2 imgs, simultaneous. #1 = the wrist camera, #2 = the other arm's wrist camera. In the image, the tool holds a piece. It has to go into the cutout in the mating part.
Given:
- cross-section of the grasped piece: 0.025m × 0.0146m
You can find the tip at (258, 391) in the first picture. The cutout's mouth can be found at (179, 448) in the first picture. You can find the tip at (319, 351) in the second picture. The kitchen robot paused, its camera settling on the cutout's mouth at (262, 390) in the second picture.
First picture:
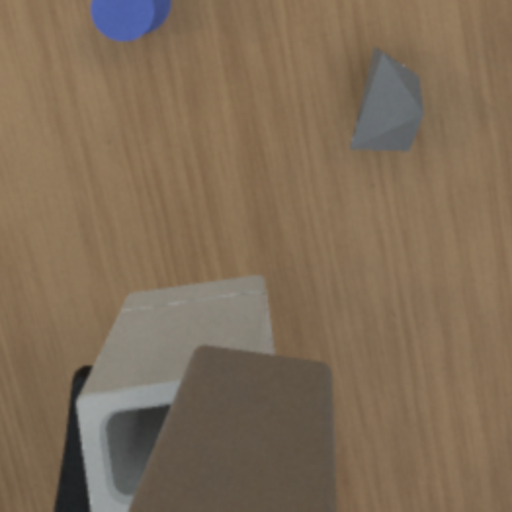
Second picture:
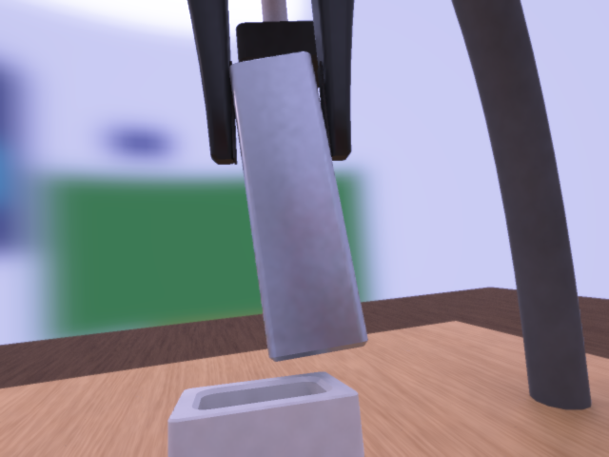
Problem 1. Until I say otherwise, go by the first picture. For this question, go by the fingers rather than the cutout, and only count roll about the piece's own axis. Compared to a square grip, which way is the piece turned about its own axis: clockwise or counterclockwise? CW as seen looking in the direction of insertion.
clockwise

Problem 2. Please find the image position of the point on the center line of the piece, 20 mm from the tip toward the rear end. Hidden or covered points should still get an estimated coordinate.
(247, 457)

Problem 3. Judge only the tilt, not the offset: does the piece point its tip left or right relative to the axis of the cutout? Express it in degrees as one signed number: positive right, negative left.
+5

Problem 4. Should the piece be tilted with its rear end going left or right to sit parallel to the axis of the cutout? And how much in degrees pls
right, 5°

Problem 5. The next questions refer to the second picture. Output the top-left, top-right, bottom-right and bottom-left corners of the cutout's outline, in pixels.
(201, 390), (312, 376), (331, 390), (195, 409)

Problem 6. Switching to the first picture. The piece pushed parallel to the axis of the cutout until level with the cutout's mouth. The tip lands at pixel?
(258, 376)

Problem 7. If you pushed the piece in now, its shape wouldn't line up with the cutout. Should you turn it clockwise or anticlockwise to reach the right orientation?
Turn it anticlockwise.

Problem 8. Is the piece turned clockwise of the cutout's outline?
Yes.

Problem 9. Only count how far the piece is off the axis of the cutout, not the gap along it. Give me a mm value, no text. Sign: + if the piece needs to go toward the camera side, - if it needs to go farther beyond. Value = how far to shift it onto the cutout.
-14.6

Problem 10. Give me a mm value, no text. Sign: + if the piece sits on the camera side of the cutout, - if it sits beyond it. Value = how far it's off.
14.6

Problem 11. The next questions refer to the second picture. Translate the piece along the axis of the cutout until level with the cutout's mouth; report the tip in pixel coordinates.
(321, 372)

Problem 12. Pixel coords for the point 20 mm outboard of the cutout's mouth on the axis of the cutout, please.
(258, 296)

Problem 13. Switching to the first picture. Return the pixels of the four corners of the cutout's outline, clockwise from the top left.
(102, 417), (245, 395), (256, 480), (114, 501)

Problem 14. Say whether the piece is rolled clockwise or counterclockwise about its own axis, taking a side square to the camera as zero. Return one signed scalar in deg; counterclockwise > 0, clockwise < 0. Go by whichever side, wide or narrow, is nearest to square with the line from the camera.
+3

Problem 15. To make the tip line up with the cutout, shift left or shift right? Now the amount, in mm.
left, 13.1 mm

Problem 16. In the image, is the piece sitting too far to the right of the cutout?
Yes

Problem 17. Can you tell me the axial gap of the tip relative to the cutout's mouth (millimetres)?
5.2 mm

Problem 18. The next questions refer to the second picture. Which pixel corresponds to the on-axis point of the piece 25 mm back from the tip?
(303, 257)
